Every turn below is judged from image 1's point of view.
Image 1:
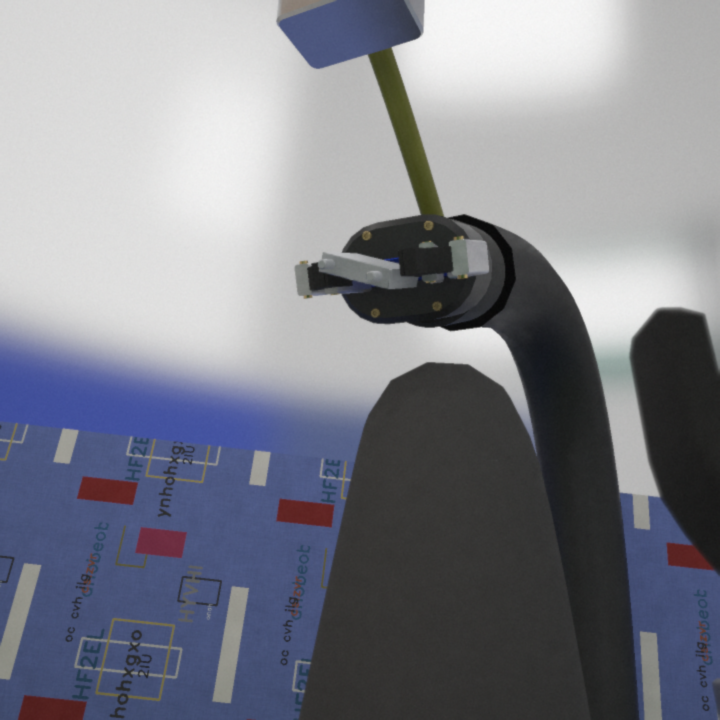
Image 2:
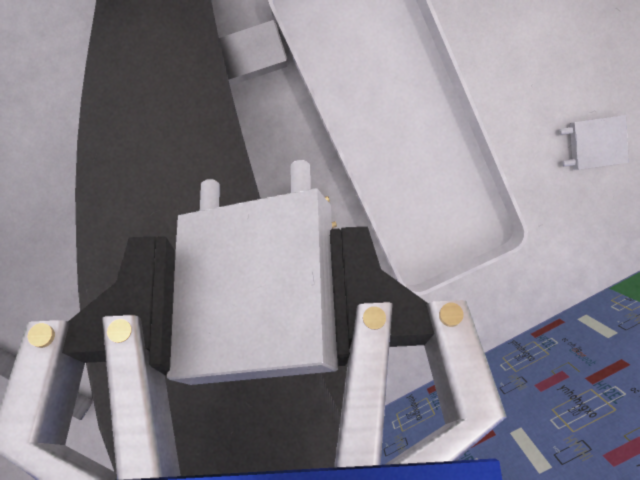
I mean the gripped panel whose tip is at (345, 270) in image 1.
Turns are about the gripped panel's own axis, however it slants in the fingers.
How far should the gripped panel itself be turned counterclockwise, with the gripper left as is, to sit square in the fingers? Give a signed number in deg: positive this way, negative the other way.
20.3
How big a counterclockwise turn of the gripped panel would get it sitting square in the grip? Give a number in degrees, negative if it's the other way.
20.3
